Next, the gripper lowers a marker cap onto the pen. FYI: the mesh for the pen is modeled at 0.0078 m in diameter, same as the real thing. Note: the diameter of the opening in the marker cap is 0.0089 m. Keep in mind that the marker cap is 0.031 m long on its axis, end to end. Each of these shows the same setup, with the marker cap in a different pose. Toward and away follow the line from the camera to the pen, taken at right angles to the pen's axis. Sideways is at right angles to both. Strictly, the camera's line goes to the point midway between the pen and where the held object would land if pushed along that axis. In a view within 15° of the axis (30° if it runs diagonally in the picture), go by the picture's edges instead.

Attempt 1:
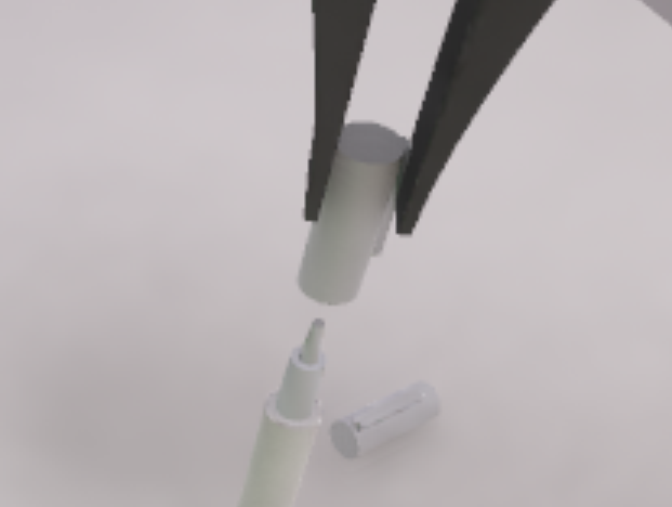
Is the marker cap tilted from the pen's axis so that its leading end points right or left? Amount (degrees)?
0.0°
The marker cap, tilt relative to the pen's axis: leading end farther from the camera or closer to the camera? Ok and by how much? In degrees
0.0°
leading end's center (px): [328, 284]
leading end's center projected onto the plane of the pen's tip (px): [319, 313]

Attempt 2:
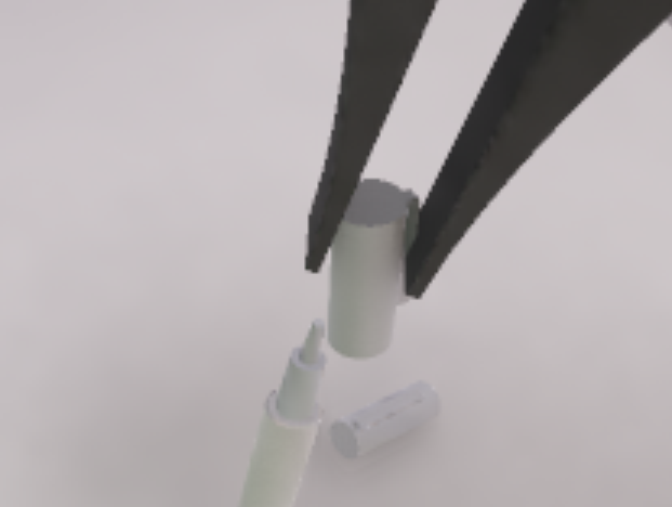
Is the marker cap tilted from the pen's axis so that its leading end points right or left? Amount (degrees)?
right, 9.6°
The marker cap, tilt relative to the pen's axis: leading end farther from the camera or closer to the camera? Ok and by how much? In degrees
farther, 4.4°
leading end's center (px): [359, 336]
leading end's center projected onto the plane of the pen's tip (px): [354, 352]

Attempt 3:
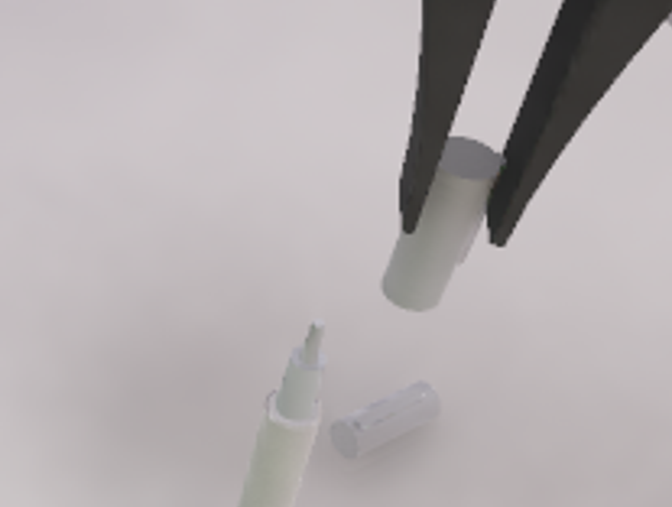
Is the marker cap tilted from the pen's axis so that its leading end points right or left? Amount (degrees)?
left, 1.9°
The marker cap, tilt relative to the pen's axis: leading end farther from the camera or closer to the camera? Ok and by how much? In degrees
farther, 0.7°
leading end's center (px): [410, 290]
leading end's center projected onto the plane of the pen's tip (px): [407, 300]

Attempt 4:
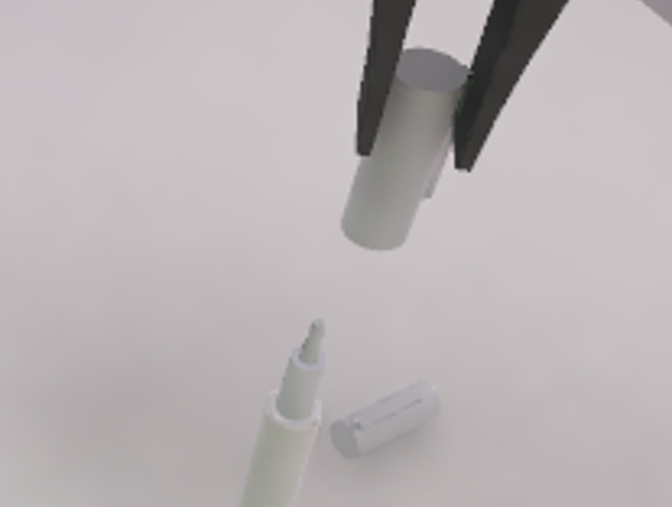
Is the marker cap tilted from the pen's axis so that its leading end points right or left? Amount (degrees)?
left, 1.0°
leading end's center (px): [373, 229]
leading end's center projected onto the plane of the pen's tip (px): [342, 327]

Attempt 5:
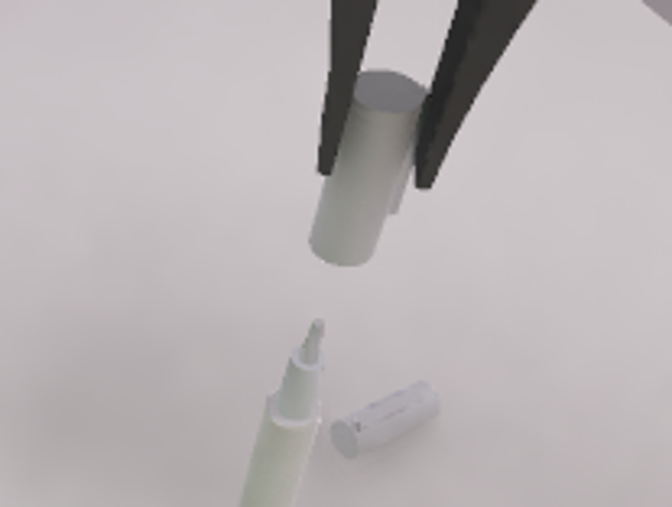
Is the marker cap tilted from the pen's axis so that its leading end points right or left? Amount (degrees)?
0.0°
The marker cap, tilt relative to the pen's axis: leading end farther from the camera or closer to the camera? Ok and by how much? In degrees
0.0°
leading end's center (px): [341, 245]
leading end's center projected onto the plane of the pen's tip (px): [318, 322]

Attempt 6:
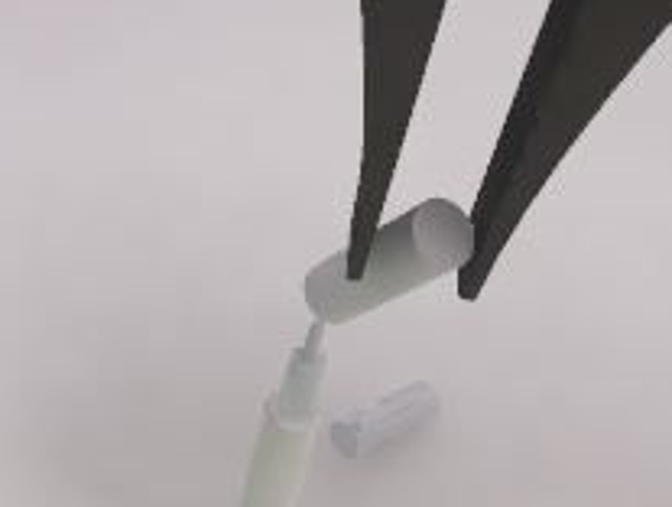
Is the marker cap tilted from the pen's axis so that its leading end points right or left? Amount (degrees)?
left, 26.6°
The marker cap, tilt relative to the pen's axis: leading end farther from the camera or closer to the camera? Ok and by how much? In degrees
farther, 21.2°
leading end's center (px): [331, 293]
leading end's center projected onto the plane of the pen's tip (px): [318, 336]

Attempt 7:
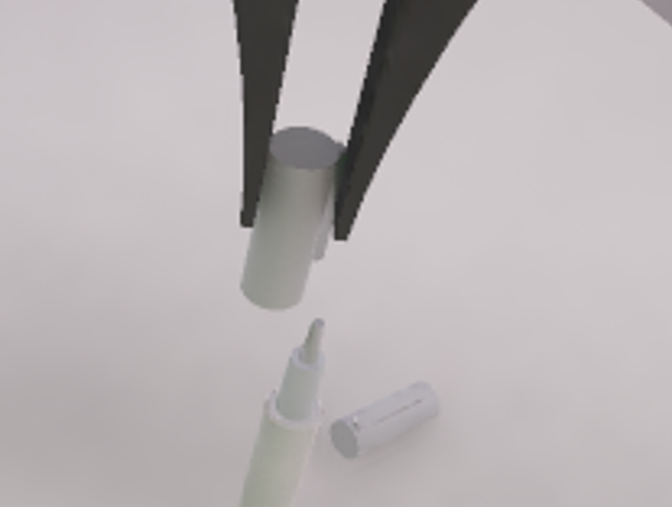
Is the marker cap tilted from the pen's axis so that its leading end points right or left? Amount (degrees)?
right, 0.7°
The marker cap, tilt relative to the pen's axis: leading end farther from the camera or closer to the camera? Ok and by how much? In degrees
0.0°
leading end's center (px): [271, 289]
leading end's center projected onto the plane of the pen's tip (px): [265, 316]

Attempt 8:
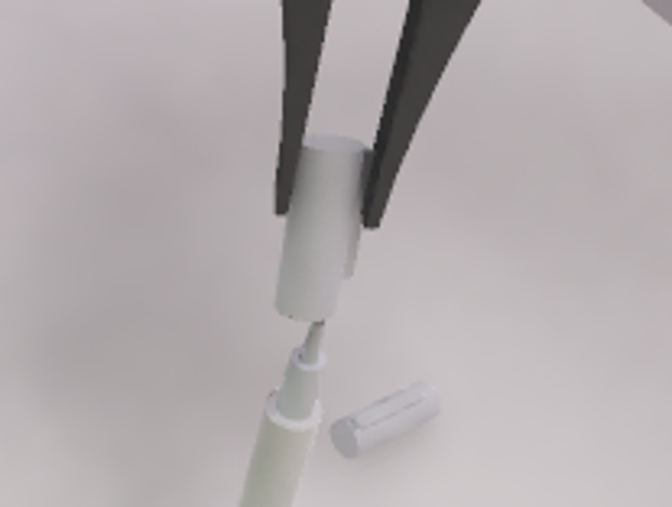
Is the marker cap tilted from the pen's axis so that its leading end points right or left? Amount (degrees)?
right, 6.2°
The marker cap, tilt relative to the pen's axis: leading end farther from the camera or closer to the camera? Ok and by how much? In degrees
closer, 20.5°
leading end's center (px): [304, 309]
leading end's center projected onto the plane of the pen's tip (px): [301, 320]
